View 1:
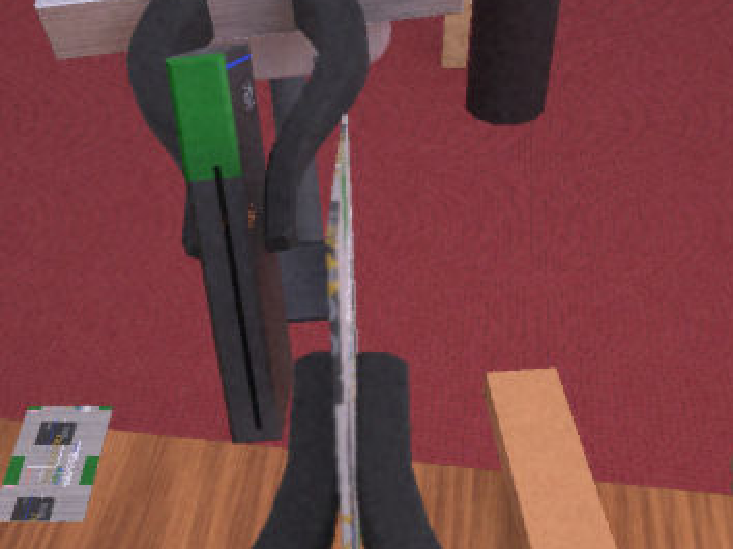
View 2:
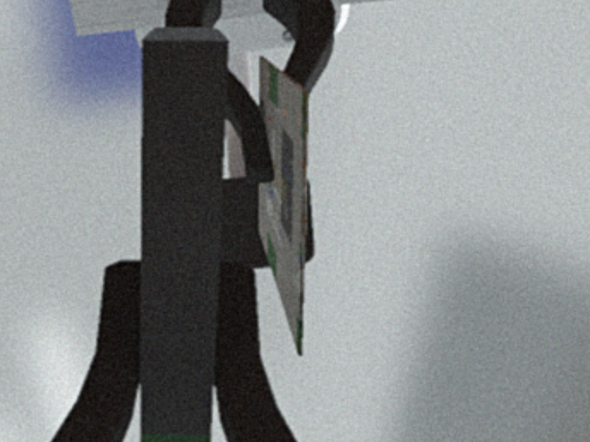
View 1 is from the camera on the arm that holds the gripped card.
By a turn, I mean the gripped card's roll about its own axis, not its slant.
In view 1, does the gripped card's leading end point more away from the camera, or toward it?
away

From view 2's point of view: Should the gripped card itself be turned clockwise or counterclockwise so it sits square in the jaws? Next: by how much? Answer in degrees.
3° counterclockwise

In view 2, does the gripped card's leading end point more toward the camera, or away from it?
toward
